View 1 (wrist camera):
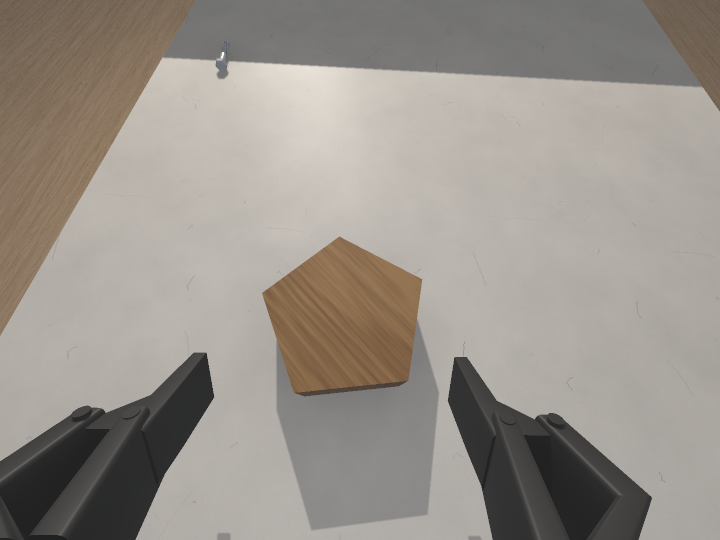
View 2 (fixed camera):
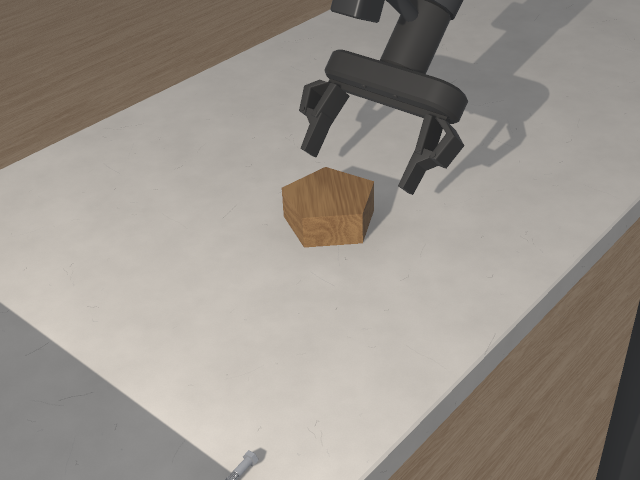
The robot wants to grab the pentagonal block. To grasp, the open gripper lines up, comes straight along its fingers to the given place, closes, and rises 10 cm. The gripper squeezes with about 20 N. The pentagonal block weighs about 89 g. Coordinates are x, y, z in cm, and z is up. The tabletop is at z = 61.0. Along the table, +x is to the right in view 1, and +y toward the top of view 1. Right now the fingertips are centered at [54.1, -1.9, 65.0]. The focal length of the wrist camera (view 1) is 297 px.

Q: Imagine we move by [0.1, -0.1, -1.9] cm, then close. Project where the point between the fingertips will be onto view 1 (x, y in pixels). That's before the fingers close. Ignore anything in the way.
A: [335, 384]

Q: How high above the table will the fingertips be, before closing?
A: 2.1 cm

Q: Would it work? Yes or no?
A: Yes

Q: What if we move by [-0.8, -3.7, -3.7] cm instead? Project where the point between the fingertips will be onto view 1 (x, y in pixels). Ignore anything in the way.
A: [317, 464]

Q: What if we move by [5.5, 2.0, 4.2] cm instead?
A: [487, 303]
